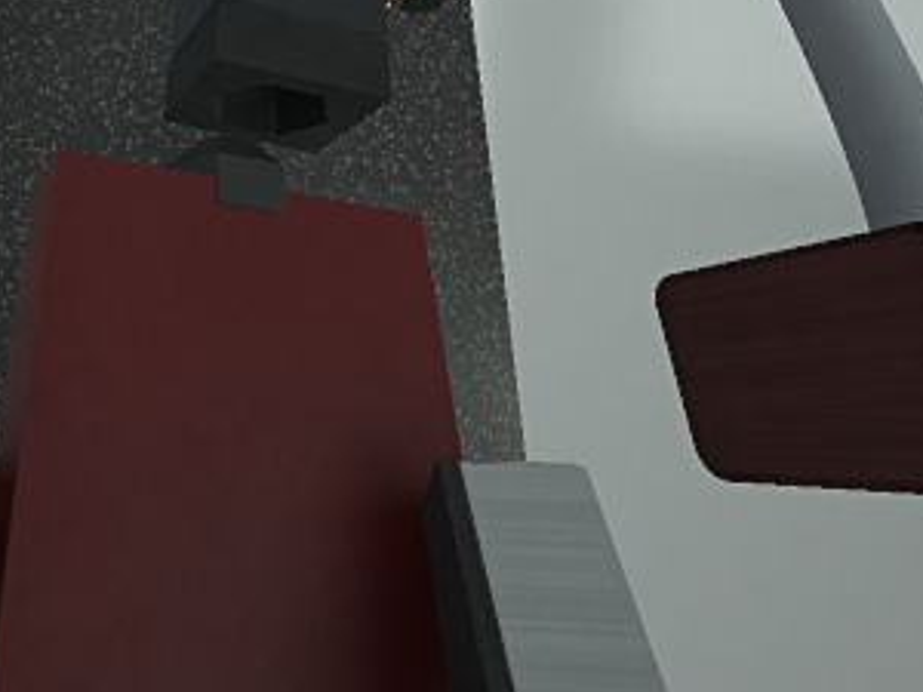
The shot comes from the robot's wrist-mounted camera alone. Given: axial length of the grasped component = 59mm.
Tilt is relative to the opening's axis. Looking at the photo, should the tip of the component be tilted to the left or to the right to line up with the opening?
To the right.
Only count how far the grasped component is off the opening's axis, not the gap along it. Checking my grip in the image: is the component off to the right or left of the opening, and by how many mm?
Left, 6 mm
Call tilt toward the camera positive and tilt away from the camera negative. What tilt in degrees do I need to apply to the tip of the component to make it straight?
+4°
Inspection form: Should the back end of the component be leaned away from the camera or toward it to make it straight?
The back end should be leaned 4° away from the camera.
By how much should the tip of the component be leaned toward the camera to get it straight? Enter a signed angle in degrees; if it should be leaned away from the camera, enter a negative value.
4°
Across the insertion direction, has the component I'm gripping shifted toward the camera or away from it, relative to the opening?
It has shifted toward the camera.
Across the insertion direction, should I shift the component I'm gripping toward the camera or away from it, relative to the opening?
I should shift it away from the camera.
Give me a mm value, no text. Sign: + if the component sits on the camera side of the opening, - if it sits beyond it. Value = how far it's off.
4
